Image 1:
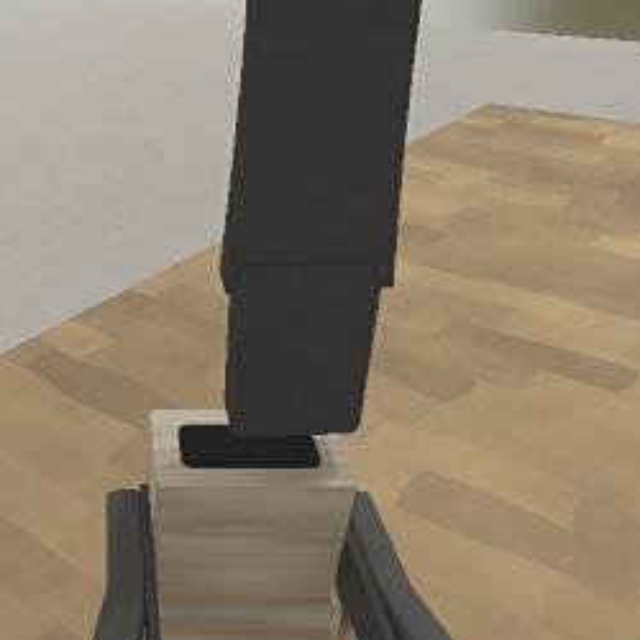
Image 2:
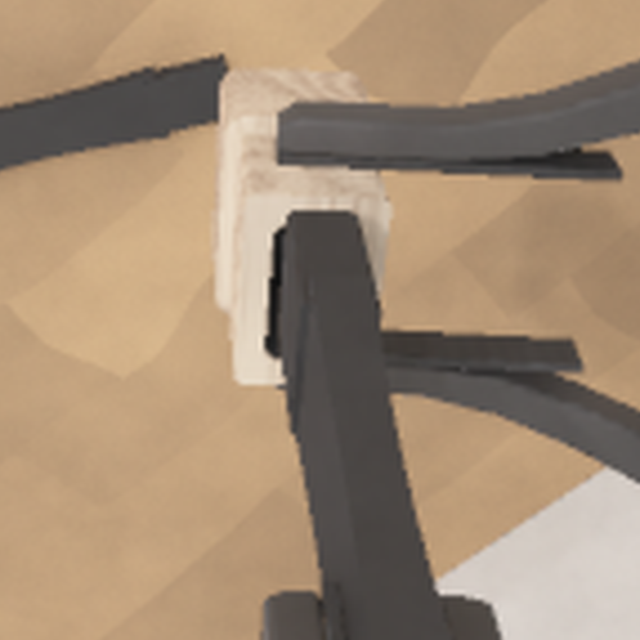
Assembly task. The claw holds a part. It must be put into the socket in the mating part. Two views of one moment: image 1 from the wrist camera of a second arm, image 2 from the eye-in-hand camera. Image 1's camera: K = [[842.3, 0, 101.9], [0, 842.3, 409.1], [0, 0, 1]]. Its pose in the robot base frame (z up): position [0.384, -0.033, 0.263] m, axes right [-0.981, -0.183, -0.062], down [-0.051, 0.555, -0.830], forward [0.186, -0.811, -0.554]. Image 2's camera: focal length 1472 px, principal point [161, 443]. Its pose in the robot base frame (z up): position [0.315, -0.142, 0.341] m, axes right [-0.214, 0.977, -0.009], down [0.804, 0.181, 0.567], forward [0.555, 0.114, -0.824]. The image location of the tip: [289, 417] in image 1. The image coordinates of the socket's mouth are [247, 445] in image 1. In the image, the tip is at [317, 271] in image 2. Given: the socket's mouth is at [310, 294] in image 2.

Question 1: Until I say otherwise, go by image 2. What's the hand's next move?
Tilt the part's tail end 2 degrees closer to the camera, pivoting on its tip. Shift the part 1 mm left and 4 mm farther from the camera. Then push it straight in.
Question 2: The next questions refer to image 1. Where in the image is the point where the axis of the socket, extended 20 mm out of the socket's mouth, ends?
[266, 285]
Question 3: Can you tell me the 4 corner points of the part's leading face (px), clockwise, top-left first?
[226, 403], [342, 399], [357, 433], [233, 437]
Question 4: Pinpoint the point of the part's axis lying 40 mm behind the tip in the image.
[328, 31]
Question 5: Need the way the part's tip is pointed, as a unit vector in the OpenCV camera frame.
[0.04, 0.83, 0.55]
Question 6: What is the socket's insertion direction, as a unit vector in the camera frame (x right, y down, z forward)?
[0.00, 0.83, 0.56]
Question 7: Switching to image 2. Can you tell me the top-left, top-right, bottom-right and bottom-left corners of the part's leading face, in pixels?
[288, 209], [357, 211], [344, 331], [278, 328]
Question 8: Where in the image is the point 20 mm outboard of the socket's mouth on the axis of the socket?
[327, 387]
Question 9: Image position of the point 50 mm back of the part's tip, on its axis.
[371, 584]
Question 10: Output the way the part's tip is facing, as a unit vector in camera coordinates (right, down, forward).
[0.01, -0.55, 0.84]
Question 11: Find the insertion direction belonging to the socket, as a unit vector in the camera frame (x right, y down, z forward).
[0.01, -0.51, 0.86]
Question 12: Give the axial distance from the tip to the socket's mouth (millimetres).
4 mm
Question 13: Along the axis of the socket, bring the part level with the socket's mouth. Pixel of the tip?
[313, 256]
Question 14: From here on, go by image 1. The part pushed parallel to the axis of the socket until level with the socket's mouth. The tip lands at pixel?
[285, 445]
